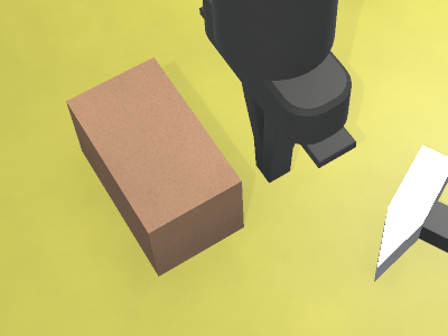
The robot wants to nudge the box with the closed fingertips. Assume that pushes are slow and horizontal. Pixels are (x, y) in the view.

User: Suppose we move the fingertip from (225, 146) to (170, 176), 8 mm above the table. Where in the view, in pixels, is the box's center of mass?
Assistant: (156, 165)

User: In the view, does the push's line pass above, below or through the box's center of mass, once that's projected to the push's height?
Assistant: Through it

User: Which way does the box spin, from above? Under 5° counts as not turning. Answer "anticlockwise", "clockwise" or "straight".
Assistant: straight
